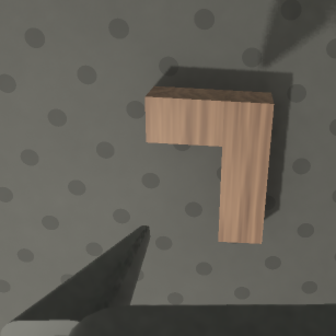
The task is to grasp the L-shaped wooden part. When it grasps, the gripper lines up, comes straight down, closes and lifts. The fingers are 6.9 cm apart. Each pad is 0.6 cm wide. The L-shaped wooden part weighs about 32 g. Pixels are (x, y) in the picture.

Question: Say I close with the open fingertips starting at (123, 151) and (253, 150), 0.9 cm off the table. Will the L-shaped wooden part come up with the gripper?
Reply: No.
